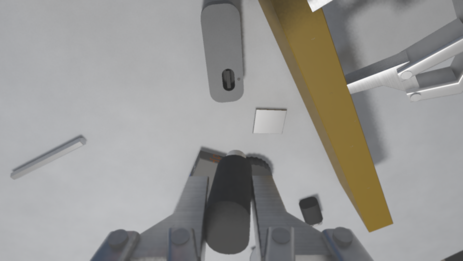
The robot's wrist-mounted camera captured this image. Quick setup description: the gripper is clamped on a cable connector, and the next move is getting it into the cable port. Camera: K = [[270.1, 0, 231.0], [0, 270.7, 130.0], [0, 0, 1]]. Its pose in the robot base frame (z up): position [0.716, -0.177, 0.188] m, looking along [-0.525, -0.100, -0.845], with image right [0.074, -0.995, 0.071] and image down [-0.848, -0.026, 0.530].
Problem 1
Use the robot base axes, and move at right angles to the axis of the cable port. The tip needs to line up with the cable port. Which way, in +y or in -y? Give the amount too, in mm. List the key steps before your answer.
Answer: Move right ≈ 2.7 mm, along [0.20, -0.98, 0.00]
Move away from the camera ≈ -0.3 mm, along [-0.98, -0.20, 0.00]
y: 2.7 × -0.98 + -0.3 × -0.2 = -2.6 mm
Final answer: -y, 2.6 mm

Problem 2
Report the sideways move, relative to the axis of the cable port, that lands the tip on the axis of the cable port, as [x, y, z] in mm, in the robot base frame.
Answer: [0.8, -2.6, 0.0]

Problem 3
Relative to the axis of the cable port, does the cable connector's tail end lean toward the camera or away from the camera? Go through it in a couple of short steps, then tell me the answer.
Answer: Tip at (235, 167)
30 mm back along its center line: (228, 218)
If it were straight, that would be at (244, 231)
The difference has a component of 13.1 px toward the camera
At about 2.23 px/mm, that's 13.1 / 2.23 = 5.9 mm
Its tail end leans asin(5.9 / 30) = 11° that way, so its tip points away from the camera
Final answer: toward

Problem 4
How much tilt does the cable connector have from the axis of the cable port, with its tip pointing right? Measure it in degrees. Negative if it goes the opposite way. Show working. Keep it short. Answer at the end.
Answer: Tip at (235, 167)
30 mm back along its center line: (228, 218)
If it were straight, that would be at (244, 231)
The difference has a component of 13.5 px left
At about 3.37 px/mm, that's 13.5 / 3.37 = 4.0 mm
Its tail end leans asin(4.0 / 30) = 8° that way, so its tip points right
Final answer: 8

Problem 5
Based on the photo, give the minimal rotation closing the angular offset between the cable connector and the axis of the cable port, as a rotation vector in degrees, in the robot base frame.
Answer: [10, -10, 0]

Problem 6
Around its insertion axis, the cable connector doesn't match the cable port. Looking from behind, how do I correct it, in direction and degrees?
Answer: Counter-clockwise by 4°

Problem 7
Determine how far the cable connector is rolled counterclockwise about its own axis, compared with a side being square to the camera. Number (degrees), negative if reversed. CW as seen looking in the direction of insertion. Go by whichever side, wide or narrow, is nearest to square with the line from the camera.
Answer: 7

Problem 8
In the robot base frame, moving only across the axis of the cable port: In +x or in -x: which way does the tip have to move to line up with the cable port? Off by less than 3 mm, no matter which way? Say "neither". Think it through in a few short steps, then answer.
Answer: Move right ≈ 2.7 mm, along [0.20, -0.98, 0.00]
Move away from the camera ≈ -0.3 mm, along [-0.98, -0.20, 0.00]
x: 2.7 × 0.2 + -0.3 × -0.98 = 0.8 mm
Final answer: neither
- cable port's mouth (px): (228, 80)
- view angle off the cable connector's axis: 30°
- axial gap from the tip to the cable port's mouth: 90.3 mm
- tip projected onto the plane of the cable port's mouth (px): (224, 81)
